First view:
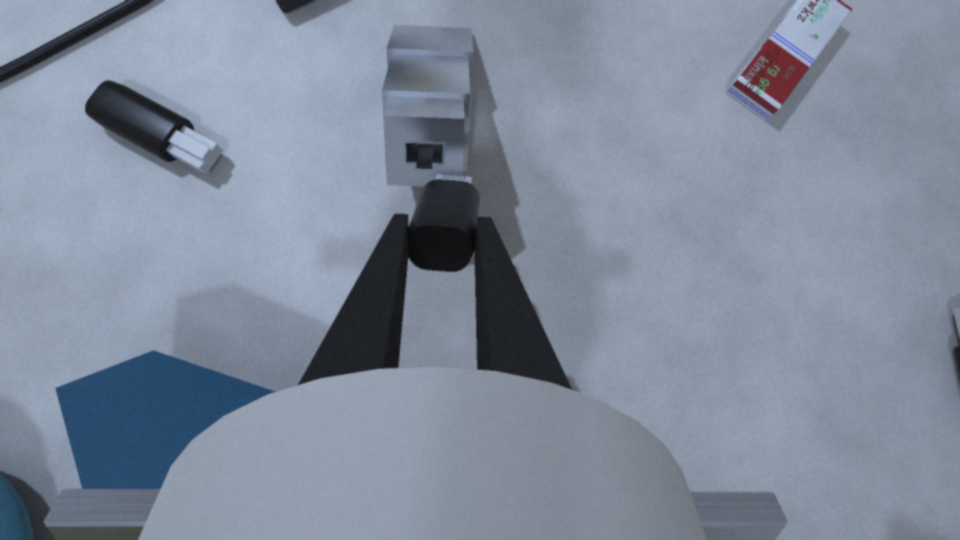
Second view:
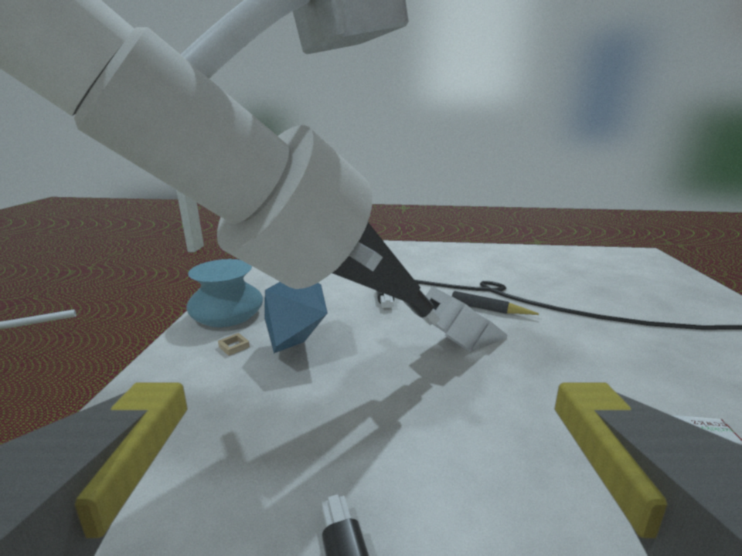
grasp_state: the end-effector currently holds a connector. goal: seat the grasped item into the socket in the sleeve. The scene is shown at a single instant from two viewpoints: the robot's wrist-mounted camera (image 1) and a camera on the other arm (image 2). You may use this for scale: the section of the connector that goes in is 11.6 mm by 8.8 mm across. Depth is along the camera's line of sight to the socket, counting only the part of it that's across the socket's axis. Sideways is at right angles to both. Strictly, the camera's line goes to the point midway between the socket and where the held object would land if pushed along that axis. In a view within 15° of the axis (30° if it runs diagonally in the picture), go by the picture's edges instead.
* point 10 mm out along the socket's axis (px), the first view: (422, 167)

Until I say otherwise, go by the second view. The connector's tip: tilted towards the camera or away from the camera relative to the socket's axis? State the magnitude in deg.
4.9° towards

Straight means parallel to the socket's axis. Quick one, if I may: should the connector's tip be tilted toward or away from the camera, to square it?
Away
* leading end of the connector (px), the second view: (433, 319)
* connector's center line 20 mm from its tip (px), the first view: (448, 207)
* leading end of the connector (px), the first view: (453, 184)
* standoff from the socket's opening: 1.1 mm

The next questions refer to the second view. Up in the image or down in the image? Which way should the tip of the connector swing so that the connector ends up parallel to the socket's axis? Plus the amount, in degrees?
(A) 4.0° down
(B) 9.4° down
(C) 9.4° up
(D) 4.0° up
C

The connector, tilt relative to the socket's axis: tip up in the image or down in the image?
down
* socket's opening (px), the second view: (433, 303)

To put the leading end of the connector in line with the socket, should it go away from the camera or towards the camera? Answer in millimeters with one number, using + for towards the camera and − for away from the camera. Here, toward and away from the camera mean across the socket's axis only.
-10.3

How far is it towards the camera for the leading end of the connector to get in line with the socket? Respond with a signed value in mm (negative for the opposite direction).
-10.3
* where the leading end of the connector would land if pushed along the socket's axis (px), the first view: (453, 183)
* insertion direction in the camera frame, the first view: [-0.04, -0.61, 0.79]
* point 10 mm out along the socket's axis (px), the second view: (426, 298)
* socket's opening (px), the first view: (424, 153)
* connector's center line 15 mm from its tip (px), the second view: (423, 308)
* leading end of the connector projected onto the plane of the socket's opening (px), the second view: (434, 320)
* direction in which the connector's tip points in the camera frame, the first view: [0.03, -0.46, 0.89]

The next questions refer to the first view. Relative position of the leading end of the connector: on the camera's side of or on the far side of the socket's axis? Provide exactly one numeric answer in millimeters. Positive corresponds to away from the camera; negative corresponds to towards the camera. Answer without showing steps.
10.3
